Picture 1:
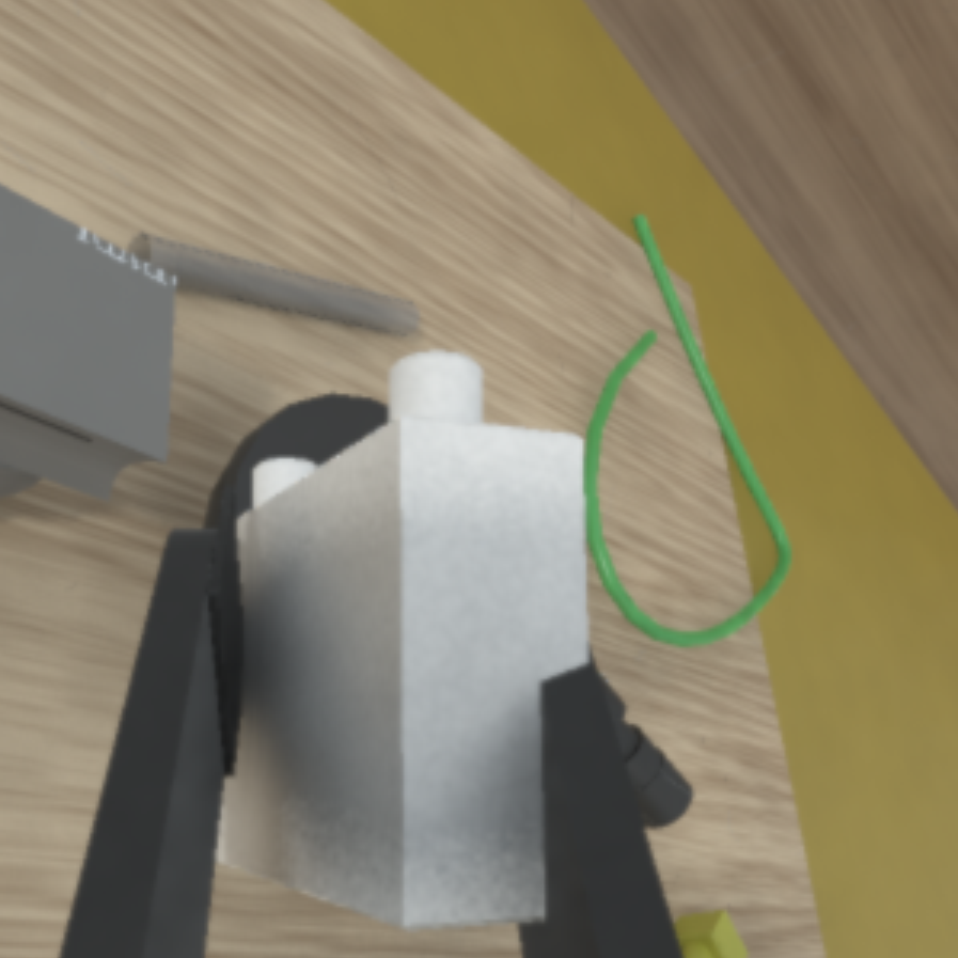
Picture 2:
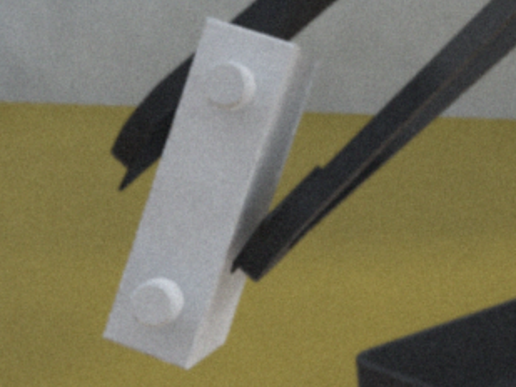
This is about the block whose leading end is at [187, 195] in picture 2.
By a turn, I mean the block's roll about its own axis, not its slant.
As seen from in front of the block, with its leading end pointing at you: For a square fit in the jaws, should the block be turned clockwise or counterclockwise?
Clockwise
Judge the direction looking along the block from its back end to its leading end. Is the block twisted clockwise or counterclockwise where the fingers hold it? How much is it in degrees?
22 deg clockwise
